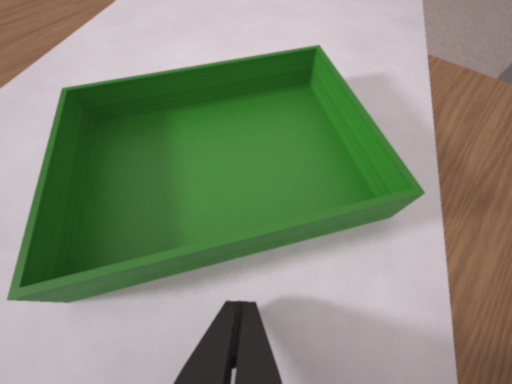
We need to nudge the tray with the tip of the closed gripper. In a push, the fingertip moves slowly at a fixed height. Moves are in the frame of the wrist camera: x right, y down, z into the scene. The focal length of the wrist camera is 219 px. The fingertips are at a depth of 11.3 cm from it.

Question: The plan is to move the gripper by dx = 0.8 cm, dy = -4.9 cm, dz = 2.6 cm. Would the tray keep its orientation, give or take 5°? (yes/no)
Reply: no

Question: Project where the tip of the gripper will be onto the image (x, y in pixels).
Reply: [257, 208]

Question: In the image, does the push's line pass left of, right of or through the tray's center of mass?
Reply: Right of it
